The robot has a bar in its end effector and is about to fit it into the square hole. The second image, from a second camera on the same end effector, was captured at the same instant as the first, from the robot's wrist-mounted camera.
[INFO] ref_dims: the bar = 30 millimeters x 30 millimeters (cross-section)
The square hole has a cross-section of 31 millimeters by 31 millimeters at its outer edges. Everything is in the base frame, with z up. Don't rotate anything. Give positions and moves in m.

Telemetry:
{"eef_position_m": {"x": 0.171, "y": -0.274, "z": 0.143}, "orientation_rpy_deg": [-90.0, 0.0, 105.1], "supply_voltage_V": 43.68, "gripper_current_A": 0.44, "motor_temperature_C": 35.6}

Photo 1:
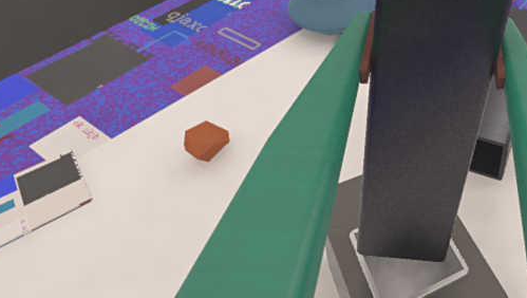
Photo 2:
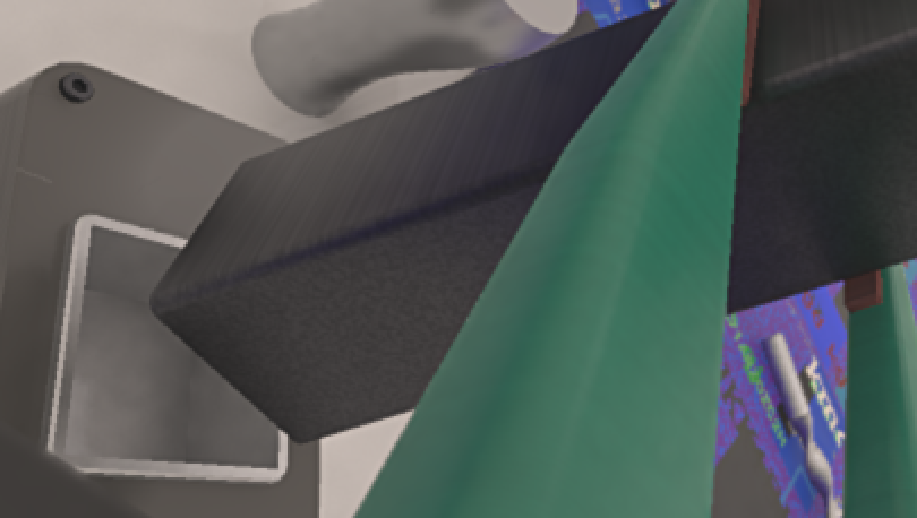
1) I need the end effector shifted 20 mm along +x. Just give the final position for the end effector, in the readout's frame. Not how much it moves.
{"x": 0.191, "y": -0.274, "z": 0.143}

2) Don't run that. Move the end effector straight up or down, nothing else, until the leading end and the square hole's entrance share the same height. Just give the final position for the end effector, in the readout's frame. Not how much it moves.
{"x": 0.171, "y": -0.274, "z": 0.127}
